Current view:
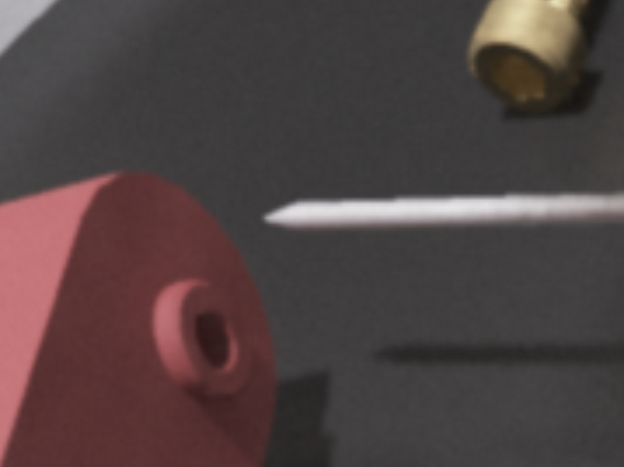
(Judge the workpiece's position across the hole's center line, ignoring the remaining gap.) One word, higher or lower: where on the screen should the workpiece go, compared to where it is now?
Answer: lower
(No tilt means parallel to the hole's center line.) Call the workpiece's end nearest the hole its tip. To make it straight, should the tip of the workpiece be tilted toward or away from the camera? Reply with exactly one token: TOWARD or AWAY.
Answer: TOWARD
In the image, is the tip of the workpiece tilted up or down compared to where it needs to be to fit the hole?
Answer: up
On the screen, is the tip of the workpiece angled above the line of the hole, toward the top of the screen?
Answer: Yes
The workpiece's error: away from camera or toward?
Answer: Away from the camera.
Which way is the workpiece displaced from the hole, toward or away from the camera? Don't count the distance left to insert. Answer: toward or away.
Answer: away
